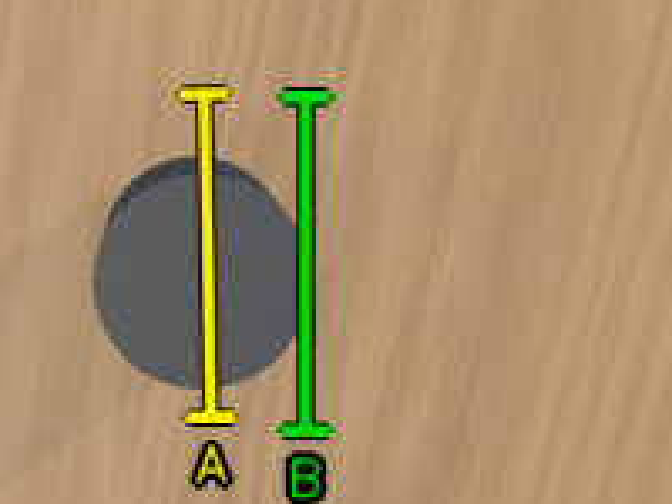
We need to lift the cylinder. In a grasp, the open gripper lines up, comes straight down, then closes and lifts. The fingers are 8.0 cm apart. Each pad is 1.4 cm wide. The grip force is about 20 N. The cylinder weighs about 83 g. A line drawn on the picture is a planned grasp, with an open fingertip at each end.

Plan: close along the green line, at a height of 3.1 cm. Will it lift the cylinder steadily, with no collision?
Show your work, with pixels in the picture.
Open fingertips: (305, 97) and (305, 430)
Way in: clear.
The fingers overlap it by 1.8 cm from their tips.
They meet a corner or a slope.
That's too steep for friction to hold.
Answer: No.
